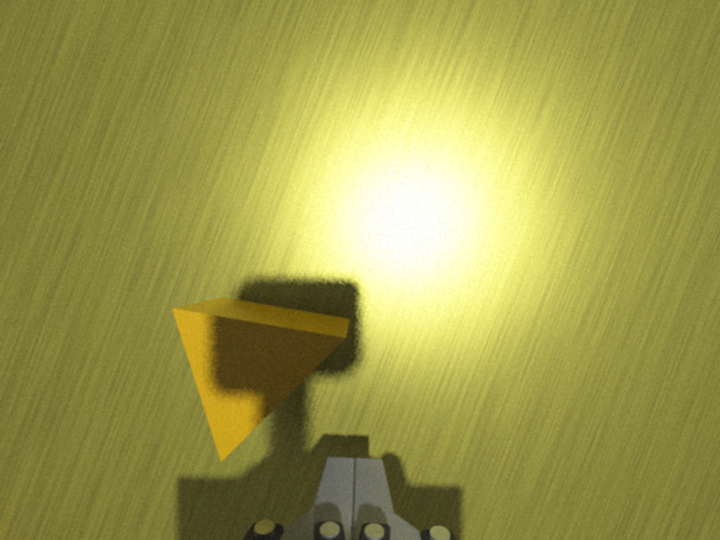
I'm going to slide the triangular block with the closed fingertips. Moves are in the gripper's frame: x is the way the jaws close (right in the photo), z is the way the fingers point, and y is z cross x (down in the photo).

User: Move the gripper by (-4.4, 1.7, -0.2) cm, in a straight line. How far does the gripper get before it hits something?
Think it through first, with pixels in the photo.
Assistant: Path of the gripper's tip: (353, 483) to (212, 533)
Height above the table: 2.9 cm to 2.9 cm
Nothing is in the way.
Answer: All the way

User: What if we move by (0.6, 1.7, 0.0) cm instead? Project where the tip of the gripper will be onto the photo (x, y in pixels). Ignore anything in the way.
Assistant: (371, 534)

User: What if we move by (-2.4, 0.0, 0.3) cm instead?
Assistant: (279, 475)

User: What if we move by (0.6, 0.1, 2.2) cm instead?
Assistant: (372, 448)

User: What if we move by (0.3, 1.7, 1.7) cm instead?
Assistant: (361, 497)
